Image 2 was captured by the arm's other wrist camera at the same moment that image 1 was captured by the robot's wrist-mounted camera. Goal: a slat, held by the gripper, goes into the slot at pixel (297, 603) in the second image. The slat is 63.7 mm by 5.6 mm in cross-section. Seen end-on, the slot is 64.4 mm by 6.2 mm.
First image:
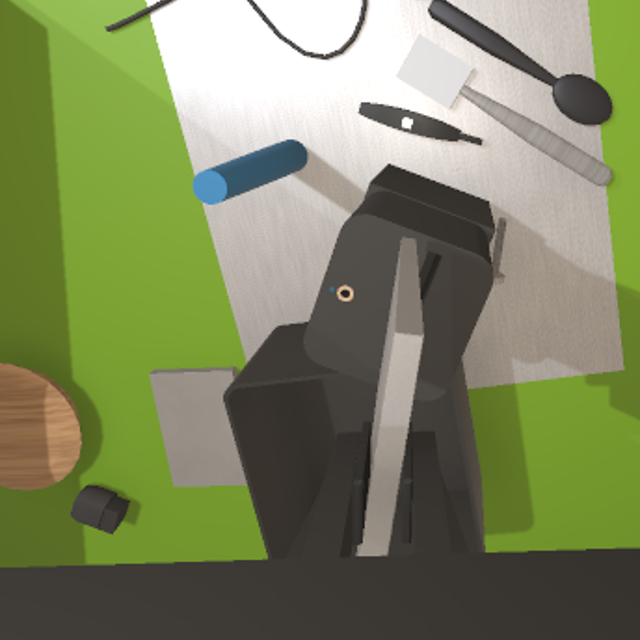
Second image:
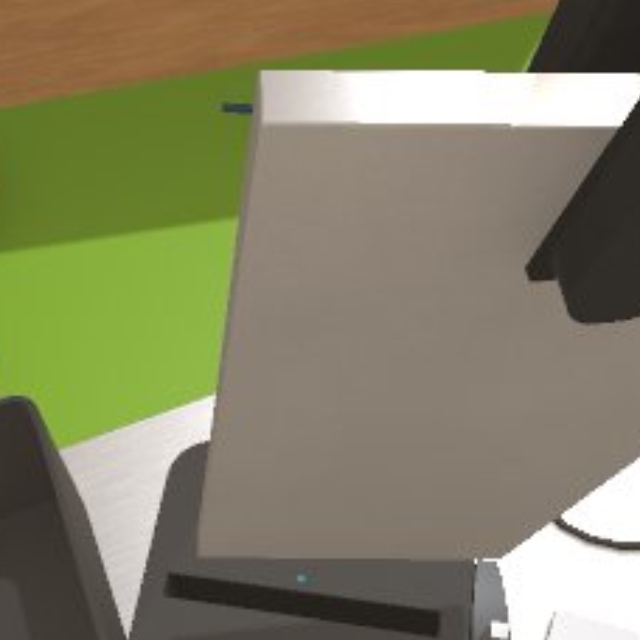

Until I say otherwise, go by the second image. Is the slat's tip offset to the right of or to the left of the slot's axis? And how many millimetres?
8.8 mm right
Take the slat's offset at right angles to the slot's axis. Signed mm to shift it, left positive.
8.8 mm
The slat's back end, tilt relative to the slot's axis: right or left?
right
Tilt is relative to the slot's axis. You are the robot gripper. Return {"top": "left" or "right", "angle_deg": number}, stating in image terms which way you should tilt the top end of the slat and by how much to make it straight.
{"top": "left", "angle_deg": 9}
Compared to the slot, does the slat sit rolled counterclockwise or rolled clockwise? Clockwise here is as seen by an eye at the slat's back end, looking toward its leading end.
counterclockwise
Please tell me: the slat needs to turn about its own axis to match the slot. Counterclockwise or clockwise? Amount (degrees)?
11° clockwise
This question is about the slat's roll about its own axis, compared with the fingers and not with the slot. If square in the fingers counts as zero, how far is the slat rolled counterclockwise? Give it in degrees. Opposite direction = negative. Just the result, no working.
-8
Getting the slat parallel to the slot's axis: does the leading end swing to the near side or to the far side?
near side
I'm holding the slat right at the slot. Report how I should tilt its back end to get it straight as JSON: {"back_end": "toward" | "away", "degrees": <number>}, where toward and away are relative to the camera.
{"back_end": "away", "degrees": 3}
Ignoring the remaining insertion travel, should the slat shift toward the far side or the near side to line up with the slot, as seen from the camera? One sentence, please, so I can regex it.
It should shift toward the near side.
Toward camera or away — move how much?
7.2 mm toward the camera.
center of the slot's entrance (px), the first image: (410, 317)
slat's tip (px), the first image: (396, 314)
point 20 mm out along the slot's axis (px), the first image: (405, 340)
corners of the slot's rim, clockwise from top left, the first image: (428, 251), (442, 256), (393, 379), (380, 374)
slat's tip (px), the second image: (347, 546)
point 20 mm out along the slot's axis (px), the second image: (300, 569)
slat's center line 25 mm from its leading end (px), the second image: (382, 497)
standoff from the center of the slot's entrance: 19.3 mm
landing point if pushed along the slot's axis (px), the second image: (339, 581)
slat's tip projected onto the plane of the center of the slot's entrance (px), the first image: (402, 294)
